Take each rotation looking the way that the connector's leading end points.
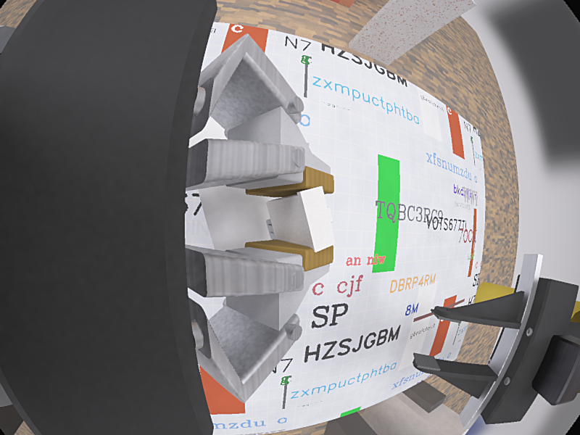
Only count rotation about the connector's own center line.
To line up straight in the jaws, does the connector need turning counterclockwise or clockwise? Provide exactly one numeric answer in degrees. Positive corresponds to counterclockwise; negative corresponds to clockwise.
-17

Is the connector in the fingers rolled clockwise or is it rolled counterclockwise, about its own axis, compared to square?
counterclockwise
